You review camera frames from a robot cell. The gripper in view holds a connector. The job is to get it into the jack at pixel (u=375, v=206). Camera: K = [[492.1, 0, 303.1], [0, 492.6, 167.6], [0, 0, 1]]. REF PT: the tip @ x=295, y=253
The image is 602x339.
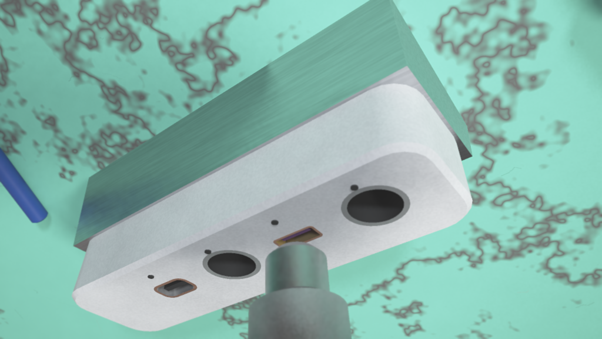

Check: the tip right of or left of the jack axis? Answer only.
left
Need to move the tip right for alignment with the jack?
yes
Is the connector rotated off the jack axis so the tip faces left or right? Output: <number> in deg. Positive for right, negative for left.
-3
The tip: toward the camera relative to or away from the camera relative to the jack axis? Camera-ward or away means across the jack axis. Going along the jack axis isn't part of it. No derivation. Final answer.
toward
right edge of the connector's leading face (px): x=316, y=251
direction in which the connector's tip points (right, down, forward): [-0.05, -0.76, 0.65]
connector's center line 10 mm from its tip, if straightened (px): x=295, y=293
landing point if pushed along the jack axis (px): x=296, y=196
